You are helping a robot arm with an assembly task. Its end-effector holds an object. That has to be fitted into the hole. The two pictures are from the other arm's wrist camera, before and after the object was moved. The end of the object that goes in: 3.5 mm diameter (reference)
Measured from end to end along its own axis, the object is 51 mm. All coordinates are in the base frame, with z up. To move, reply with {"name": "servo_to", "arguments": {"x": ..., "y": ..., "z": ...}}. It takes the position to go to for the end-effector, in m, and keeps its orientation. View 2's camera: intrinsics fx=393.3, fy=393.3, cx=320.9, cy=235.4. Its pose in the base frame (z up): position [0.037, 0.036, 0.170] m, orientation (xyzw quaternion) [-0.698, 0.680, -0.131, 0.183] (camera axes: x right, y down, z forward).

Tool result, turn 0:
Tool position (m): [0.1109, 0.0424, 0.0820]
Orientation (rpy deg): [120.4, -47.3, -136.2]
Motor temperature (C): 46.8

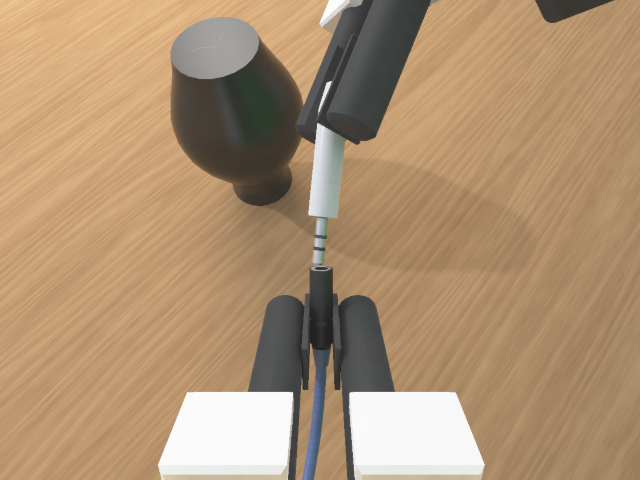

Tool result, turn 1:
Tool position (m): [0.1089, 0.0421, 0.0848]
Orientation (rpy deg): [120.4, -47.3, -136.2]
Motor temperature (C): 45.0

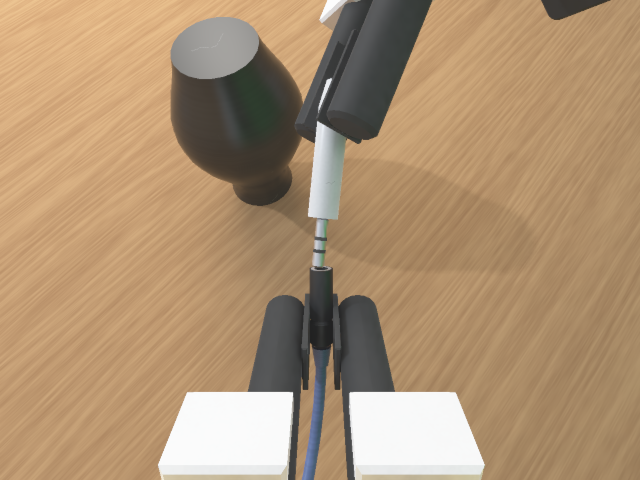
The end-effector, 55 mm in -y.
{"name": "servo_to", "arguments": {"x": 0.1089, "y": -0.0129, "z": 0.0848}}
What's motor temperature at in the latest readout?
45.0 C
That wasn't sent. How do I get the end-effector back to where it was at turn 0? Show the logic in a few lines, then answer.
Now at [0.1089, 0.0421, 0.0848]
Move by [0.0020, 0.0003, -0.0028]
x: 0.1089 + 0.0020 = 0.1109
y: 0.0421 + 0.0003 = 0.0424
z: 0.0848 - 0.0028 = 0.0820
Final answer: {"name": "servo_to", "arguments": {"x": 0.1109, "y": 0.0424, "z": 0.0820}}
